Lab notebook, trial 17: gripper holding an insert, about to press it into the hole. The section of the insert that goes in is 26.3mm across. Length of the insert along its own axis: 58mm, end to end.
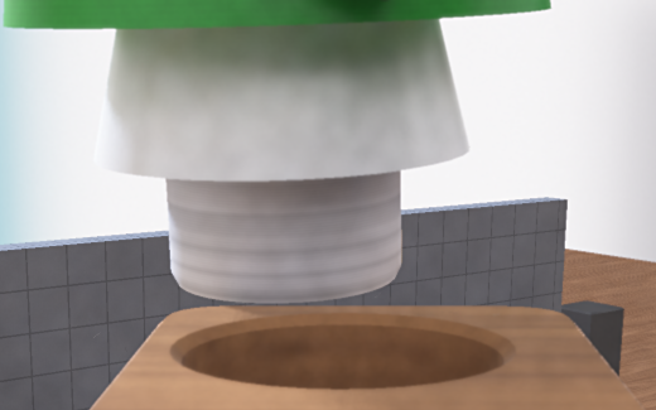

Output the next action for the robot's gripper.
Tilt the insert's rear end 4° away from the viewer, pivoting on its leading end. Move the insert 5.5 mm to the right and 32.4 mm toward the viewer. Then guide it straight in.

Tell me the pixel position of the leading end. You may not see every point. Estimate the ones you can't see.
[286, 275]

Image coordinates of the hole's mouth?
[342, 346]

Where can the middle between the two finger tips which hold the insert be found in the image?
[271, 5]

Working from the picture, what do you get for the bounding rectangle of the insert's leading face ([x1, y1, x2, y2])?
[178, 252, 395, 303]

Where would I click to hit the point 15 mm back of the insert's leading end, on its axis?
[282, 144]

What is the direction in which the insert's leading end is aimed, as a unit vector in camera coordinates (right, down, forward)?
[0.03, 0.95, 0.31]

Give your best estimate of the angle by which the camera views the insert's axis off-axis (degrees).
77

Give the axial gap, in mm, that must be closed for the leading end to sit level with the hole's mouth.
1.0 mm

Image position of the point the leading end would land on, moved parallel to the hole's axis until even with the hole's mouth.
[287, 284]

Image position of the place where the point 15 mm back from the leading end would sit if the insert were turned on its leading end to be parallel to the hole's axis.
[285, 143]

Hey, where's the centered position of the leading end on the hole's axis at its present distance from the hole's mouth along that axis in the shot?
[342, 334]
